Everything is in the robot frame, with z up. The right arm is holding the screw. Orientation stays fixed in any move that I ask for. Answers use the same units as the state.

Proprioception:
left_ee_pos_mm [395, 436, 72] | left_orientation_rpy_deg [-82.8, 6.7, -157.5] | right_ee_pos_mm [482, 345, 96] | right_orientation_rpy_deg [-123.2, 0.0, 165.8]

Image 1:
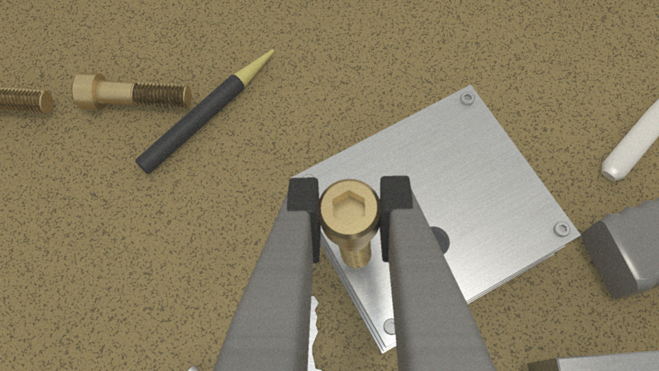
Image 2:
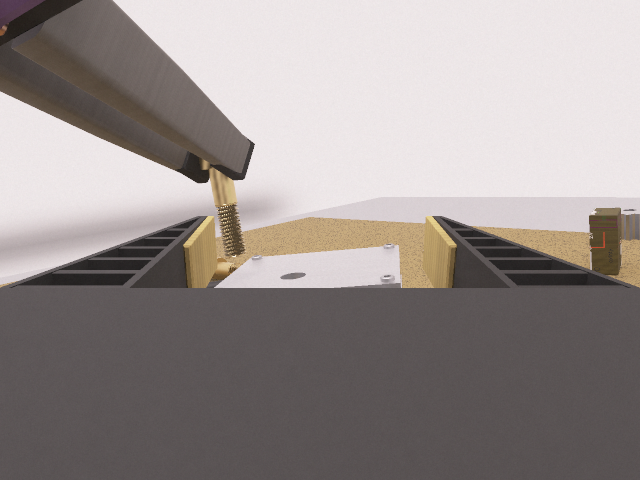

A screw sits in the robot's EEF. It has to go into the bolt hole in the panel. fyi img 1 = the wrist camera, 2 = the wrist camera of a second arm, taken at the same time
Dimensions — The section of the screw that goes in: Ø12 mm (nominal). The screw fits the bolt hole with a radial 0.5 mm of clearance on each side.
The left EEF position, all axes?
[395, 436, 72]
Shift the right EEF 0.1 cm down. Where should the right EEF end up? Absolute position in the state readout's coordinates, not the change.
[482, 345, 95]
